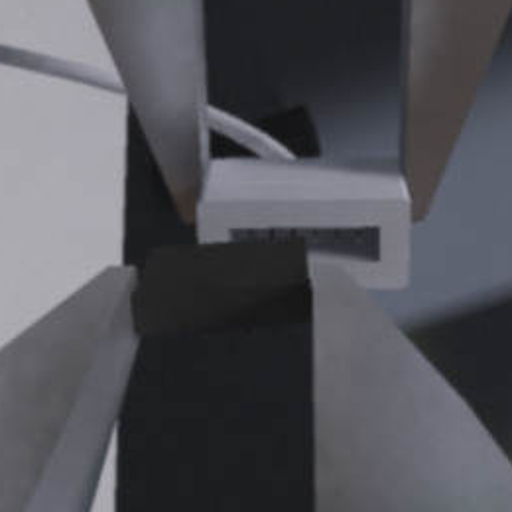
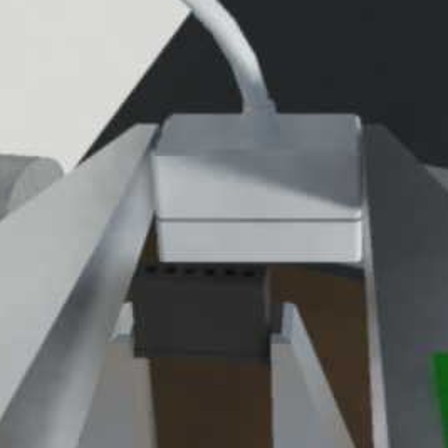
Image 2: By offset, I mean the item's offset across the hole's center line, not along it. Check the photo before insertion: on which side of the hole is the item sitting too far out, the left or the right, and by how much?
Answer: The left, 13 mm
